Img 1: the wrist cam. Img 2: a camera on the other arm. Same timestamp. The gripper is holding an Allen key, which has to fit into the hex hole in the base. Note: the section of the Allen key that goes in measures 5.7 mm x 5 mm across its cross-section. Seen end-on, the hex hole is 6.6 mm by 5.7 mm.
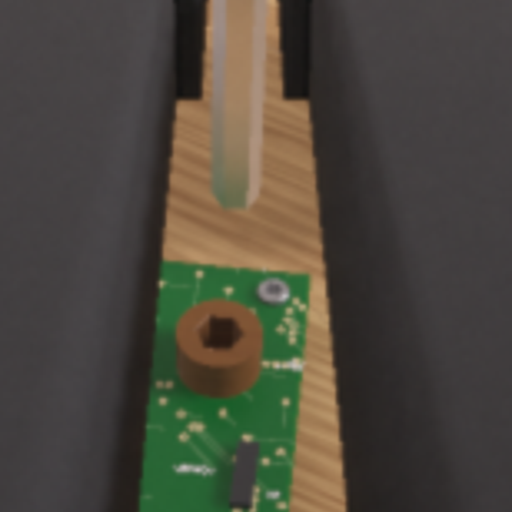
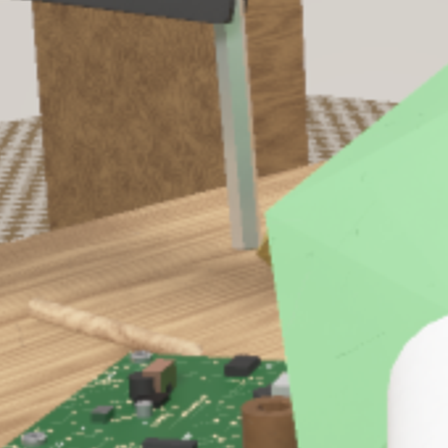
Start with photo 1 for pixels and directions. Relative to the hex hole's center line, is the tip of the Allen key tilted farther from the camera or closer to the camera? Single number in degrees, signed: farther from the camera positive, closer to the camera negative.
+1.8

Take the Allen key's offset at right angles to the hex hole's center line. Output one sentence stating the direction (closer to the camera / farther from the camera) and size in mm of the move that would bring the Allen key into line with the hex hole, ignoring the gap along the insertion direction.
Move it 3 mm farther from the camera.

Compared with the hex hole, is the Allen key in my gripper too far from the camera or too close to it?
It's too close to the camera.

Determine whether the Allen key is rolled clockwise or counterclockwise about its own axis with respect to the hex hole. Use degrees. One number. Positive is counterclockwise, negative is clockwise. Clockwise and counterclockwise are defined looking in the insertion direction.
+6.3

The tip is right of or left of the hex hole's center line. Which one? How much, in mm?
right, 2 mm

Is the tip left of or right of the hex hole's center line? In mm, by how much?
right, 2 mm

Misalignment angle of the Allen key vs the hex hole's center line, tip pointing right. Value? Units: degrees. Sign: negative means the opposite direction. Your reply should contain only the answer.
+0.2
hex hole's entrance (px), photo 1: (219, 332)
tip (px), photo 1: (235, 195)
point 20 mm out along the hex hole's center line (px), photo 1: (220, 238)
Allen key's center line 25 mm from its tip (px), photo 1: (239, 36)
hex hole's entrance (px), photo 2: (273, 406)
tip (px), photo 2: (247, 247)
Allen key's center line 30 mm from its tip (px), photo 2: (234, 83)
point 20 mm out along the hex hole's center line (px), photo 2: (268, 303)
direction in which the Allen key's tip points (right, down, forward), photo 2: [0.06, 0.97, 0.22]
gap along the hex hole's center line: 31 mm
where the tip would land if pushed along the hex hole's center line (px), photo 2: (255, 408)
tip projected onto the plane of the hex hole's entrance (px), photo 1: (231, 349)

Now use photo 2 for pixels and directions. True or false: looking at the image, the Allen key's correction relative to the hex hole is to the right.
True
